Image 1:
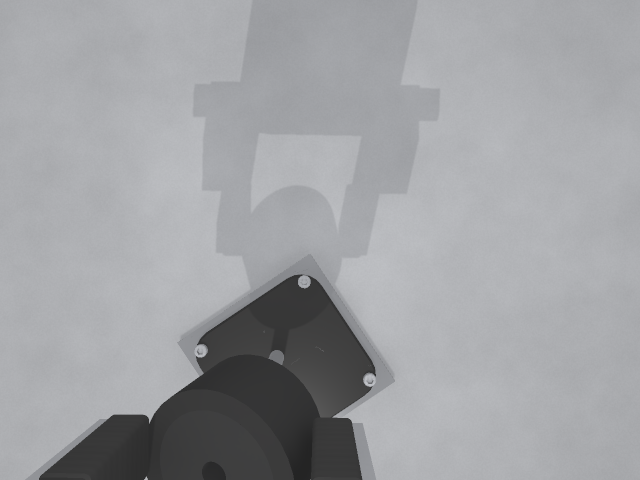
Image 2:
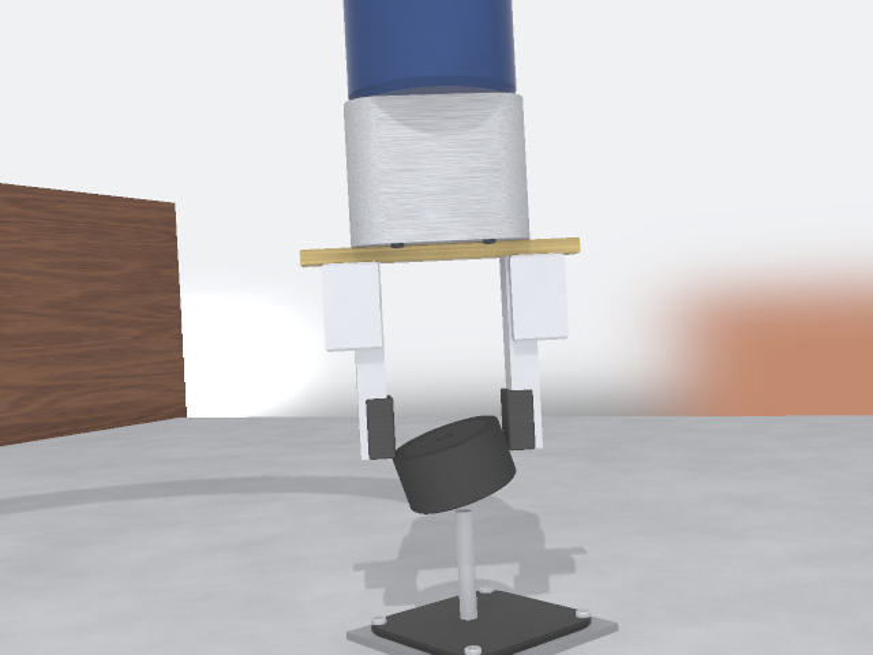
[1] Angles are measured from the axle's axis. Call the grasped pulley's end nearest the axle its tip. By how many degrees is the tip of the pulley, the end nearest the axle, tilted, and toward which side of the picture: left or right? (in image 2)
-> 17° to the right
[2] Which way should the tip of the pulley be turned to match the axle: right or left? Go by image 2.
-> Left
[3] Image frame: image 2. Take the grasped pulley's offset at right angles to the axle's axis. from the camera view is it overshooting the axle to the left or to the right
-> to the right
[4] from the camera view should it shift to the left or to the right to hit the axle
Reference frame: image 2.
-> to the left
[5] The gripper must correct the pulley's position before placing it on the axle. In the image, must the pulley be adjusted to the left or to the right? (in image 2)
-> To the left
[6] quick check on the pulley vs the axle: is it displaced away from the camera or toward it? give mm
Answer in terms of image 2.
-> toward the camera, 2.3 mm
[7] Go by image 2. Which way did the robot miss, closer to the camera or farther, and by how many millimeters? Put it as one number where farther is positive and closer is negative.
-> -2.3 mm
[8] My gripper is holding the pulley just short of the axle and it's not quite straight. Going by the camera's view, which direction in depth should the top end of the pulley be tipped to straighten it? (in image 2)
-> Away from the camera
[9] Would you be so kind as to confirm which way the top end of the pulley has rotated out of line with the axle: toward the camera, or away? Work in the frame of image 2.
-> Toward
